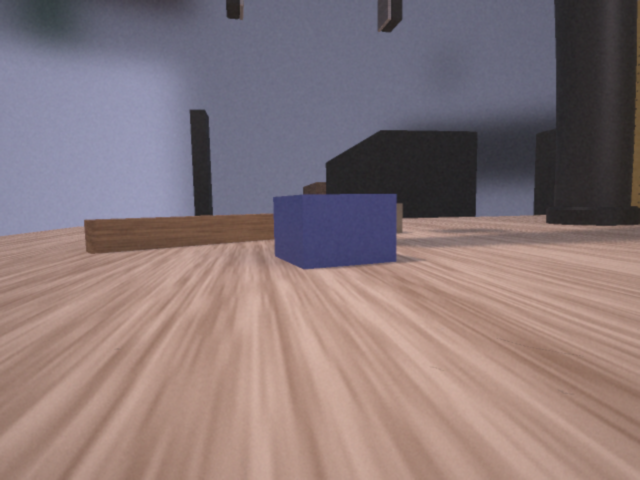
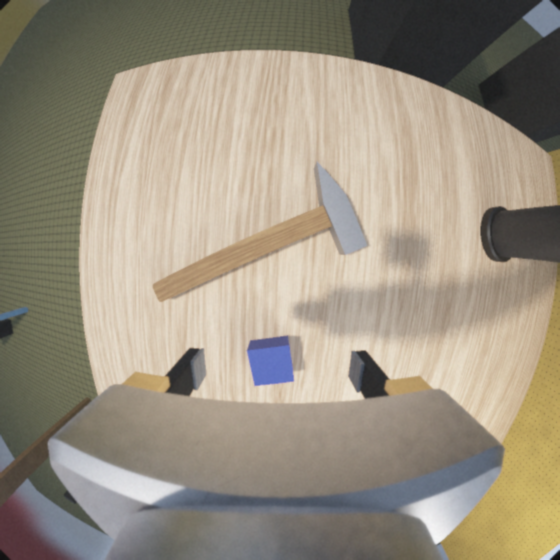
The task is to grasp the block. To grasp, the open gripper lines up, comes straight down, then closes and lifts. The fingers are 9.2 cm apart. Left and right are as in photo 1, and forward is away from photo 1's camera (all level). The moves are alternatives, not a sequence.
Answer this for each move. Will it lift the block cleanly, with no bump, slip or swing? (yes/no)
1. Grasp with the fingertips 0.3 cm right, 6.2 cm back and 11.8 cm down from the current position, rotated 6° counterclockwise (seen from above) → yes
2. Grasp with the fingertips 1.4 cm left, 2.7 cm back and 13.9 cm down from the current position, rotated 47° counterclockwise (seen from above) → no
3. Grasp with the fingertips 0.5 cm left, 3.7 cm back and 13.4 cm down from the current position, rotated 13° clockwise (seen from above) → no
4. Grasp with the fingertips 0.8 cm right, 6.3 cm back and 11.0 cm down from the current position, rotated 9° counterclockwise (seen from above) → no
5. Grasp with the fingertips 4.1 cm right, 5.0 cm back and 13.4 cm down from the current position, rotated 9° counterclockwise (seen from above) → no
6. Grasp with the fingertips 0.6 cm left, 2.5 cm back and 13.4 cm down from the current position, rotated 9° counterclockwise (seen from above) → no
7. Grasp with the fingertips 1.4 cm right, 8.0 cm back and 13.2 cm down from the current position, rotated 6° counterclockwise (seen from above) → yes
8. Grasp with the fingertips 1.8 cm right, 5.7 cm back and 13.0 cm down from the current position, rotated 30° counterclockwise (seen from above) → yes
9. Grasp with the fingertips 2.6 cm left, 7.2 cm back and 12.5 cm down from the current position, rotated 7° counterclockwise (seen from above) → no
